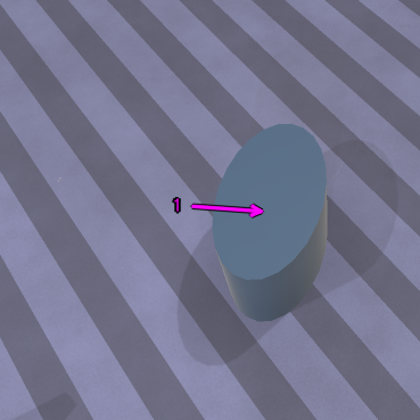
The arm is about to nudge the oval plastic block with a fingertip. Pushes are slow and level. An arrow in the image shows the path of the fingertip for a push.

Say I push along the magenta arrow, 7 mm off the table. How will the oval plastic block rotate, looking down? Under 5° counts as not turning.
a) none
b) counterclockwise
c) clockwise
c
